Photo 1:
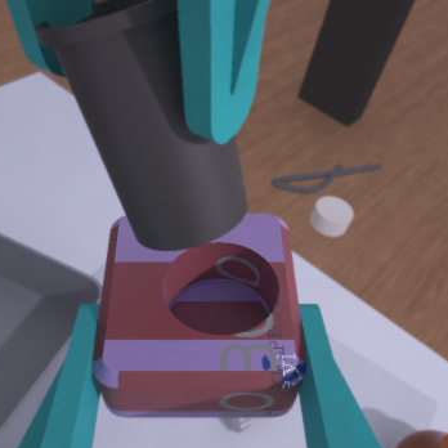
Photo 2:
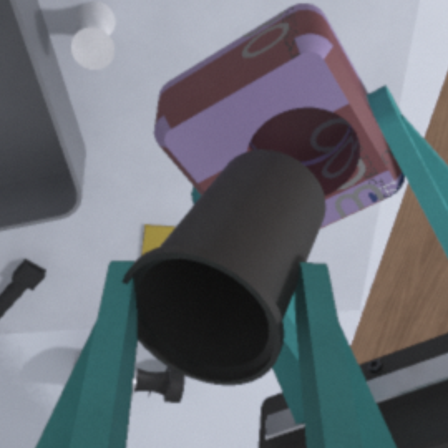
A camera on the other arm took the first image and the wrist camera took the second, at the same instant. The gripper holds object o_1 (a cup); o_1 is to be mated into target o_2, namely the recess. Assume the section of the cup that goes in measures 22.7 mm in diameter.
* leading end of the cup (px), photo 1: (190, 217)
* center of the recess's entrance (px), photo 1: (220, 285)
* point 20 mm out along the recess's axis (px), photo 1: (224, 218)
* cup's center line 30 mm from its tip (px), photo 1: (140, 53)
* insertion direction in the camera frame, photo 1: [0.00, 0.57, 0.82]
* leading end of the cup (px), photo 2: (270, 200)
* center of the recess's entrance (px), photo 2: (303, 157)
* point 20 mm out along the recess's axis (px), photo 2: (311, 216)
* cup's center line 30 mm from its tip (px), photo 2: (215, 293)
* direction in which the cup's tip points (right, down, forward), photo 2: [0.36, -0.59, 0.72]
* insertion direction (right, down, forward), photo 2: [0.00, -0.70, 0.71]
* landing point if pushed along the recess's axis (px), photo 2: (267, 155)
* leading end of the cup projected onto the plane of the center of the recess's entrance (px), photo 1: (191, 268)

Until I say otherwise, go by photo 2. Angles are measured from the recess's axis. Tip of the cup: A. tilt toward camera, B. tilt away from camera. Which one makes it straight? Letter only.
A

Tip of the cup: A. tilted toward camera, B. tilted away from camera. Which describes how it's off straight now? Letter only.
B

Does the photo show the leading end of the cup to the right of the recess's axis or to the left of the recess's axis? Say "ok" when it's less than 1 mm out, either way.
left

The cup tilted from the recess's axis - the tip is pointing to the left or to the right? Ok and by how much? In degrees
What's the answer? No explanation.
right, 20 degrees

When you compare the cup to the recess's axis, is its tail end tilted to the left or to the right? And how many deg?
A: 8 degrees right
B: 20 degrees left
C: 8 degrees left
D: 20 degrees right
B

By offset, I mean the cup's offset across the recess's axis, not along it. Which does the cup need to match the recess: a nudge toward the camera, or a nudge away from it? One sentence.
It needs a nudge away from the camera.

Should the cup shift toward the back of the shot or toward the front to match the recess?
Toward the back
